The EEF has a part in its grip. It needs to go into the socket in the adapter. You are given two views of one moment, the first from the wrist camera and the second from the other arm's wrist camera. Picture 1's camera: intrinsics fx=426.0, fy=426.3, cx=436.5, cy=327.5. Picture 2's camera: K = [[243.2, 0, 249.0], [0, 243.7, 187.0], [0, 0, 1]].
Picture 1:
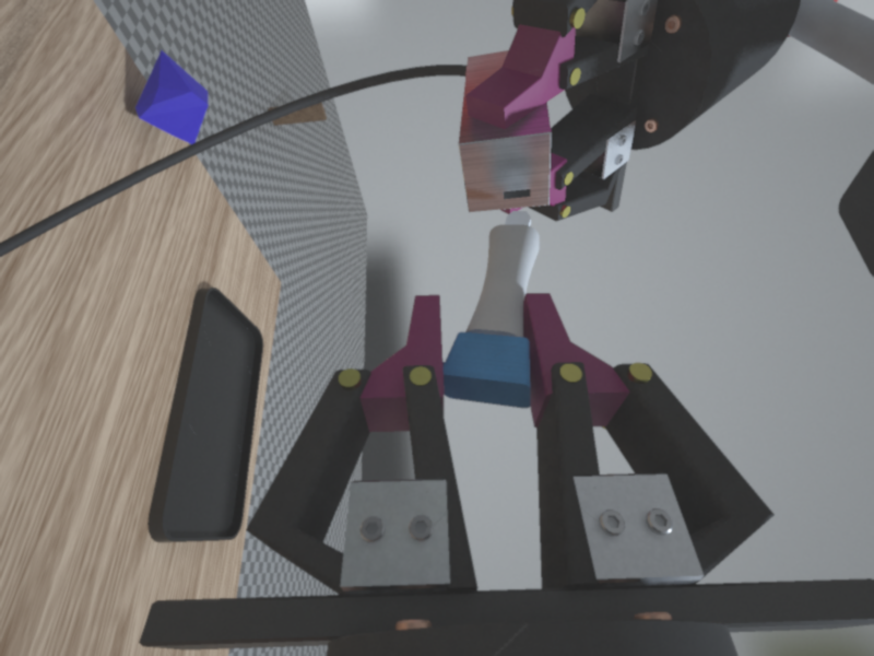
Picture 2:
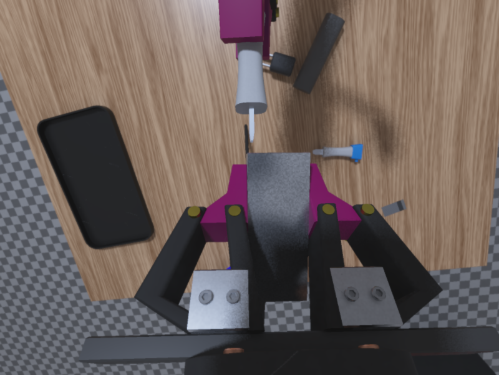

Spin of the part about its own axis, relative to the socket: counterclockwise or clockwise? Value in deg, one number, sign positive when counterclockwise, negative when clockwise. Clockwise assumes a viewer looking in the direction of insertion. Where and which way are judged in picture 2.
-0.1

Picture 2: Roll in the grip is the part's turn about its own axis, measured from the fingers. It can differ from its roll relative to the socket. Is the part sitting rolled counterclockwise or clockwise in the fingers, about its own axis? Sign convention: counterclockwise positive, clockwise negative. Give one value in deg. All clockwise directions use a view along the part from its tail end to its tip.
+11.0

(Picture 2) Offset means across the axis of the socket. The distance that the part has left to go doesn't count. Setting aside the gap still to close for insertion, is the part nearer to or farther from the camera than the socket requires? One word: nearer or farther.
nearer

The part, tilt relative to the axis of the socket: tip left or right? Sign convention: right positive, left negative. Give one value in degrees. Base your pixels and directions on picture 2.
+0.9

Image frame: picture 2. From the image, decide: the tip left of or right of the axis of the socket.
Left

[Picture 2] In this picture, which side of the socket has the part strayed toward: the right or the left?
It has strayed toward the left.

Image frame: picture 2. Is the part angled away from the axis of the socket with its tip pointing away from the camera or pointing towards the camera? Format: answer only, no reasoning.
Towards

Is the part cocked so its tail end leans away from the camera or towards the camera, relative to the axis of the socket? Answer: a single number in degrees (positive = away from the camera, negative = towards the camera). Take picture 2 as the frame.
+8.8
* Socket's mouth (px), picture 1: [516, 194]
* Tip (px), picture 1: [519, 212]
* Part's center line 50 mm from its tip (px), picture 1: [495, 336]
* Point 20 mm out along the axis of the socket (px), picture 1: [518, 235]
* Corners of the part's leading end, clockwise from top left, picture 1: [513, 210], [526, 210], [526, 213], [513, 213]
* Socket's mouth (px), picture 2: [259, 152]
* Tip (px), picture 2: [251, 141]
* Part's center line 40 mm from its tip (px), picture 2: [249, 49]
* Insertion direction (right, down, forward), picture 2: [0.01, 0.99, 0.13]
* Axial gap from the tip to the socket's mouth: 4.9 mm
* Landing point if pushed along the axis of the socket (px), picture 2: [251, 153]
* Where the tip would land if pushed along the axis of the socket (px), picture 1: [519, 202]

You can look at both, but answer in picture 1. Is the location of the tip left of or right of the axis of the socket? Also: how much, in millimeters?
Right, 0.8 mm

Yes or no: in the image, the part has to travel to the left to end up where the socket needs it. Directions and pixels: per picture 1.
Yes
